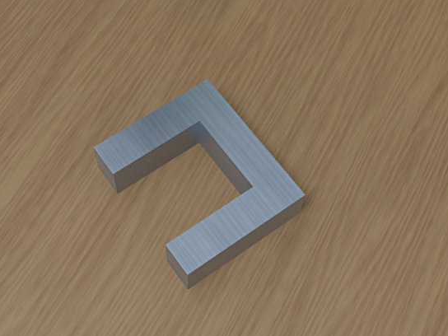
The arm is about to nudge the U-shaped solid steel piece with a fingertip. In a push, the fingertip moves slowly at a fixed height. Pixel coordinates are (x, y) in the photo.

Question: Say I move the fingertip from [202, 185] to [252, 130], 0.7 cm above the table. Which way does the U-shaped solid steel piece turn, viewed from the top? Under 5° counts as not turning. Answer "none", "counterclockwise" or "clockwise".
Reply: none
